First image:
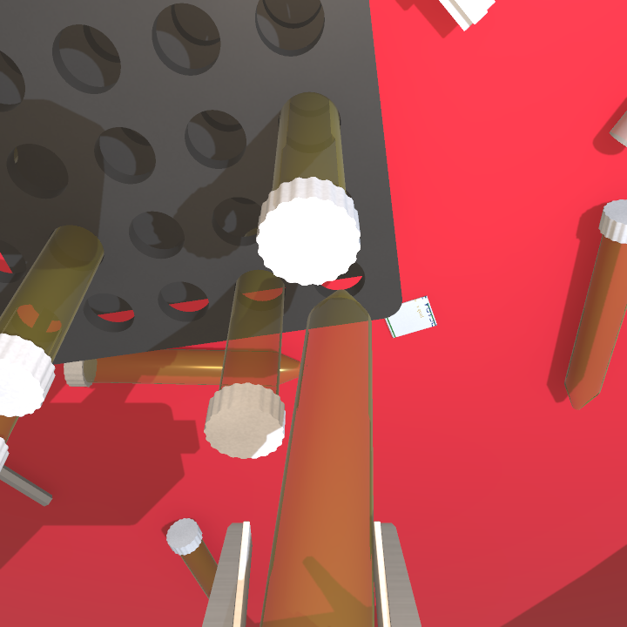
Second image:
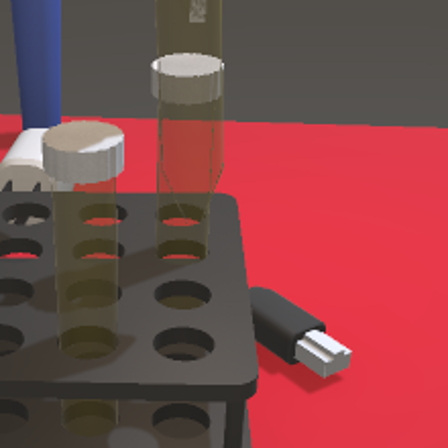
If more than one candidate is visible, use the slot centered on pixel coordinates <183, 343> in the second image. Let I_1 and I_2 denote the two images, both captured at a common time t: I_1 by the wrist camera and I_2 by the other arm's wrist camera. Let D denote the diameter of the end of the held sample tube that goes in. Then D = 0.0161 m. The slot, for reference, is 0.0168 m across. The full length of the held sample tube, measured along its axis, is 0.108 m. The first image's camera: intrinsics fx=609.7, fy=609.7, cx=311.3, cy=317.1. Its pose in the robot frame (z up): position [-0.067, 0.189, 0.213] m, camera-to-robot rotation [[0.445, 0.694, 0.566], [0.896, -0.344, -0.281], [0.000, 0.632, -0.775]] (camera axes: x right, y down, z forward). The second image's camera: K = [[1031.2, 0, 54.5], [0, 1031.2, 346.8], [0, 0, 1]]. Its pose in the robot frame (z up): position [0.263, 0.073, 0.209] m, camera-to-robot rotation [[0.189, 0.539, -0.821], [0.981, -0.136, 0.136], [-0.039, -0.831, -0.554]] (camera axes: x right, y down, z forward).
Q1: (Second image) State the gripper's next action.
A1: Swing the held sample tube's tail end 3 degrees right and 7 degrees to the near side, pivoting on its tip. Move the held sample tube 1 mm left and 15 mm to the near side. Then slide it straight in.
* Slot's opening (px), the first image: (339, 279)
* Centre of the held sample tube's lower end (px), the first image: (341, 295)
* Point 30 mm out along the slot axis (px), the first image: (342, 341)
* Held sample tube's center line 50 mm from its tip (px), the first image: (332, 423)
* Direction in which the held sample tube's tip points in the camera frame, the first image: [0.08, -0.54, 0.84]
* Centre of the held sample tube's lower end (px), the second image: (193, 221)
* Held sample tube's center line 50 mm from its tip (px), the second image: (189, 29)
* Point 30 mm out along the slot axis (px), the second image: (187, 245)
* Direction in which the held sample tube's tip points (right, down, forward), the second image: [0.08, 0.90, 0.44]
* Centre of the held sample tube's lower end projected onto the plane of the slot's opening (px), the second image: (190, 313)
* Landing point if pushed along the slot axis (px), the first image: (337, 238)
